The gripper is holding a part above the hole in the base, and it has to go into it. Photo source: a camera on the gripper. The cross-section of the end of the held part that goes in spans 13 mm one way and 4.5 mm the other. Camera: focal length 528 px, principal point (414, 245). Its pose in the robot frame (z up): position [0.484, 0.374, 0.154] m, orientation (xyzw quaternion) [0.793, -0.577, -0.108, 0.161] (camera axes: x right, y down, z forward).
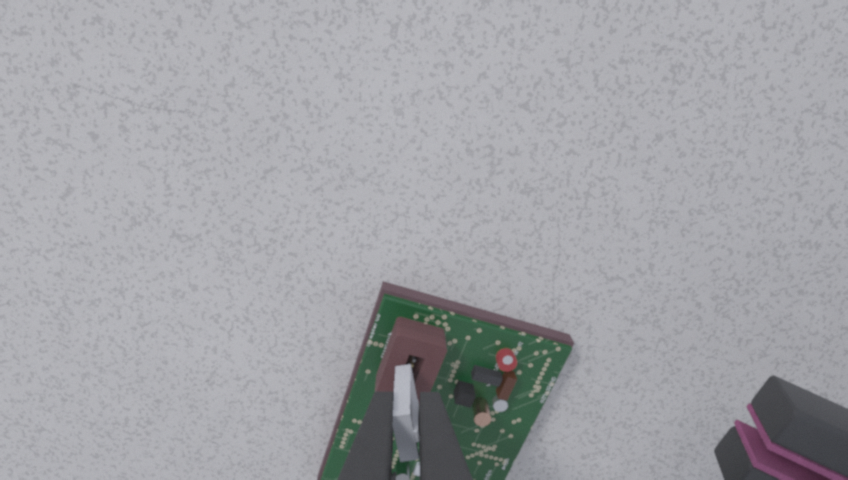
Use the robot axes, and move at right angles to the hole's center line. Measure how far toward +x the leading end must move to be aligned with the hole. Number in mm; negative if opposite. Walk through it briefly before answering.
Move to the right ≈ 1.0 mm, along [0.31, -0.95, 0.00]
Move further from the camera ≈ -1.8 mm, along [-0.95, -0.31, 0.00]
x: 1.0 × 0.31 + -1.8 × -0.95 = 2.0 mm
Answer: 2.0
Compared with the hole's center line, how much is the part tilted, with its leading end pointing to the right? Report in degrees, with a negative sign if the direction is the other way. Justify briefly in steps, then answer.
Leading end at (406, 383)
20 mm back along its center line: (405, 426)
If it were straight, that would be at (406, 429)
The difference has a component of 1.5 px to the left
At about 3.73 px/mm, that's 1.5 / 3.73 = 0.4 mm
Its tail end leans asin(0.4 / 20) = 1° that way, so its leading end points to the right
Answer: 1
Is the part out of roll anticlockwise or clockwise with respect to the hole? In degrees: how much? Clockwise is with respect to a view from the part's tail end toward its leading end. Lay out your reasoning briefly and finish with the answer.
Across its leading end, its midline runs from (399, 384) to (414, 382)
Matched to the hole, that would run from (399, 381) to (413, 385)
So it's rolled about 27° anticlockwise
Answer: anticlockwise, 27°
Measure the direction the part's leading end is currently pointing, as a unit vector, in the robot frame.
[-0.04, -0.03, -1.00]
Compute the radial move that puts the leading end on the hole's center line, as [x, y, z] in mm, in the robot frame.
[2.0, -0.4, 0.0]
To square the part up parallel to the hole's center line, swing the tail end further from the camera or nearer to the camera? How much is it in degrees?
further, 3°
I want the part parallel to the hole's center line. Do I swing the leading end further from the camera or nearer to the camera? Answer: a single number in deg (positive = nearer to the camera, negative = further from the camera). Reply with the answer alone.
3
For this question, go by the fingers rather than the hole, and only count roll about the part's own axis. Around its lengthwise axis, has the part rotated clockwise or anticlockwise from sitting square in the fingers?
anticlockwise
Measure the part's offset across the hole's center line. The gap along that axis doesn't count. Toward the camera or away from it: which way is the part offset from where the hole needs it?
Away
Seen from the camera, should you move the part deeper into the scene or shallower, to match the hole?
Shallower
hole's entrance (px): (410, 374)
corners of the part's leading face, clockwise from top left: (395, 365), (410, 363), (417, 400), (403, 402)
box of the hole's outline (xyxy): [395, 354, 424, 393]
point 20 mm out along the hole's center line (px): (410, 418)
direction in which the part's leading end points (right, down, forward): [0.00, -0.33, 0.94]
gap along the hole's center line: 2.1 mm
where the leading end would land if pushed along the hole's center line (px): (406, 379)
